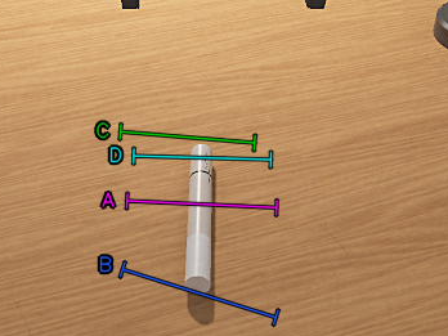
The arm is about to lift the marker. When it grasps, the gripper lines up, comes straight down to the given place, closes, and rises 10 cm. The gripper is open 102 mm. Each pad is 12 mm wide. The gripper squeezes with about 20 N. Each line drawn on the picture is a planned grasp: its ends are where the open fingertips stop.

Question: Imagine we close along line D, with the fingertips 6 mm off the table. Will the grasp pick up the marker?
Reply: Yes
